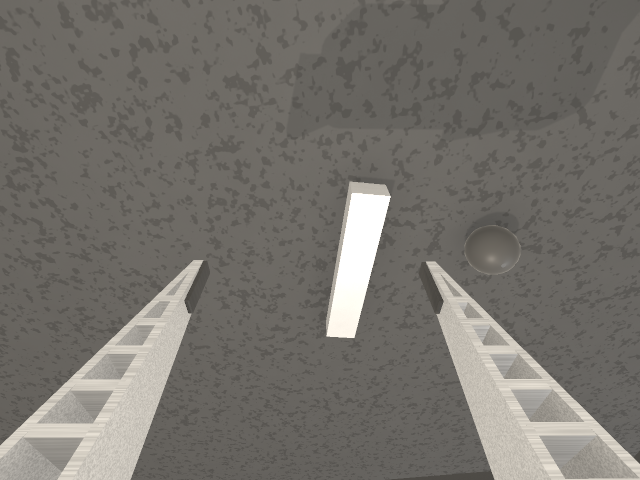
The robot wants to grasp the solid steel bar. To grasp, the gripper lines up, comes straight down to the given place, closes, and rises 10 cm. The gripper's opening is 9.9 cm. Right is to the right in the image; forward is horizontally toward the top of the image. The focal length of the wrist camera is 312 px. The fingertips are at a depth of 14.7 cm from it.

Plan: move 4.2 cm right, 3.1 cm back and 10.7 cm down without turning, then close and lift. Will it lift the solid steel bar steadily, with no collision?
No.

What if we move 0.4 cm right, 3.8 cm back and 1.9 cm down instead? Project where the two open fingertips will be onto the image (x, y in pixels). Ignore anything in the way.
[238, 296] and [406, 296]

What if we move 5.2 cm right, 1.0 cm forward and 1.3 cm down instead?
[320, 231] and [522, 233]

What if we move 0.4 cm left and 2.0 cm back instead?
[208, 297] and [404, 298]

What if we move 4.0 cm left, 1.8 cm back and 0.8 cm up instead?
[128, 307] and [334, 307]
